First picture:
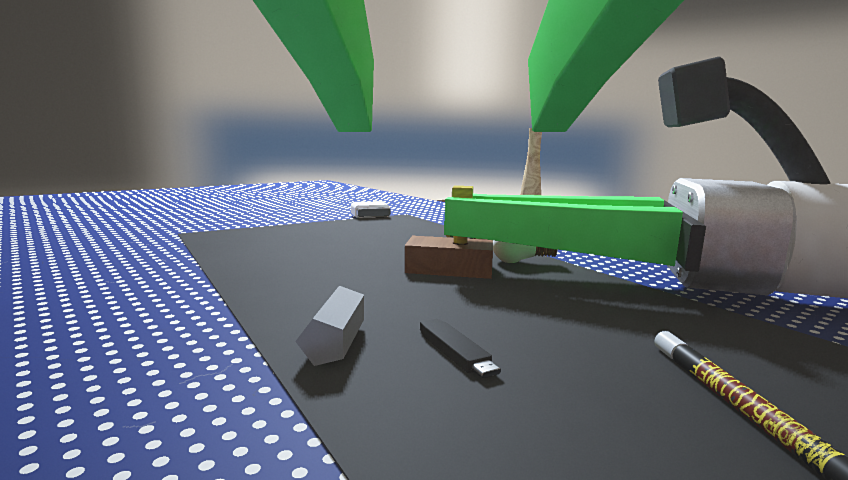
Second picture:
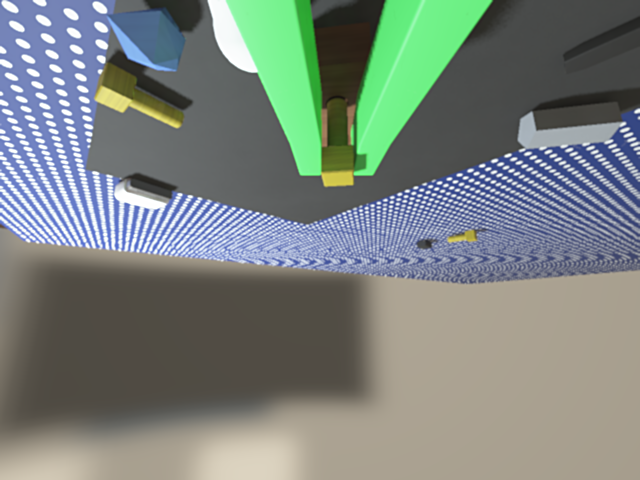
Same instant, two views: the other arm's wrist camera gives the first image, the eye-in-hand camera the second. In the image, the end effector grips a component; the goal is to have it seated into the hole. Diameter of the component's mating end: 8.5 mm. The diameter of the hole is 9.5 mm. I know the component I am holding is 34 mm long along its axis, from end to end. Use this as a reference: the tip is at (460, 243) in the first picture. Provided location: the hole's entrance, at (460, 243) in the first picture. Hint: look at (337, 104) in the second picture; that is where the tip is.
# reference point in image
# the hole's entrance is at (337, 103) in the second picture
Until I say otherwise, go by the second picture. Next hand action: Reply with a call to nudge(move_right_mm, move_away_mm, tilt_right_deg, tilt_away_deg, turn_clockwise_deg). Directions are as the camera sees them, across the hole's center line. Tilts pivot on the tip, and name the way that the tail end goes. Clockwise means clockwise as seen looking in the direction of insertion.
nudge(0.0, 0.0, 0, 0, 0)
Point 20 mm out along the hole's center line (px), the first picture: (461, 210)
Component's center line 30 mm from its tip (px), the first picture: (462, 193)
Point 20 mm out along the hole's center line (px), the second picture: (337, 146)
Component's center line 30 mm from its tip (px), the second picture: (338, 169)
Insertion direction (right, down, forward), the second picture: [0.00, -0.97, 0.24]
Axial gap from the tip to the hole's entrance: 0.2 mm
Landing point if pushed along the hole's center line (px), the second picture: (337, 103)
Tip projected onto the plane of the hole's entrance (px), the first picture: (460, 243)

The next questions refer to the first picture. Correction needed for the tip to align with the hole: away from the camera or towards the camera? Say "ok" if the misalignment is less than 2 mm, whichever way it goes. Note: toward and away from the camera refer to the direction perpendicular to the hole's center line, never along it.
ok
